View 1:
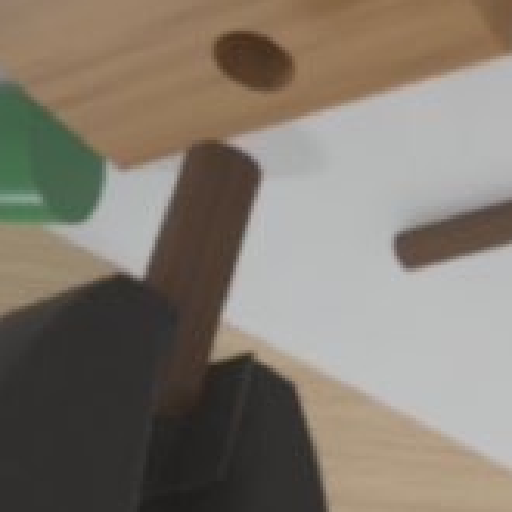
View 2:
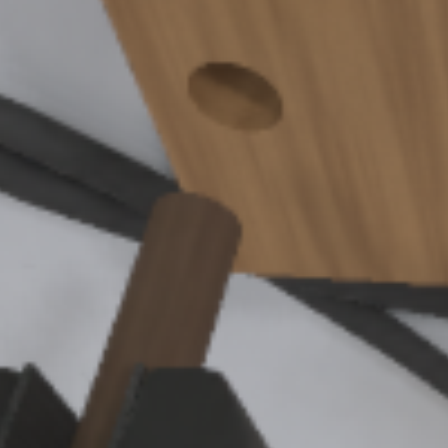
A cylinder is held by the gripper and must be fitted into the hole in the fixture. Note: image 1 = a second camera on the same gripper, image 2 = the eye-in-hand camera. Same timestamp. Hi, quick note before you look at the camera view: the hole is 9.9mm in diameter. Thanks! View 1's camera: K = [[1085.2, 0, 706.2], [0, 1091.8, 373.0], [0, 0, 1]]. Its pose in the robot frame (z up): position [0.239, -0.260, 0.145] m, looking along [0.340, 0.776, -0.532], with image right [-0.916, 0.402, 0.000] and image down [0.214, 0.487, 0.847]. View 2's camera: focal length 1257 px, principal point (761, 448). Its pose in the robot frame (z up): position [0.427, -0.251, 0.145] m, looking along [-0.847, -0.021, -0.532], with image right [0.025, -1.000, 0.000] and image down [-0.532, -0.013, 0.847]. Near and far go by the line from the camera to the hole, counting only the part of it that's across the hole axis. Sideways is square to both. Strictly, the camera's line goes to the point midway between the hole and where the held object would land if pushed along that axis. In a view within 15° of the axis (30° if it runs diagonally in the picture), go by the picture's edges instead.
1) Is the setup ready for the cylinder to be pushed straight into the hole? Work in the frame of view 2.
Yes. It's lined up and straight, so push it straight in.
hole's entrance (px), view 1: (254, 62)
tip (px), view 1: (223, 166)
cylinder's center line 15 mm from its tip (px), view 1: (191, 269)
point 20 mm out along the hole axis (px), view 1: (216, 182)
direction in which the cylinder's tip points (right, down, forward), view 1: [0.00, -0.85, 0.53]
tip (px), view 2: (198, 221)
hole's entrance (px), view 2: (235, 97)
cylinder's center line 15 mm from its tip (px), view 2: (161, 338)
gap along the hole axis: 1.8 cm
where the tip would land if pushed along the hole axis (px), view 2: (236, 100)
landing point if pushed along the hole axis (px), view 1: (257, 61)
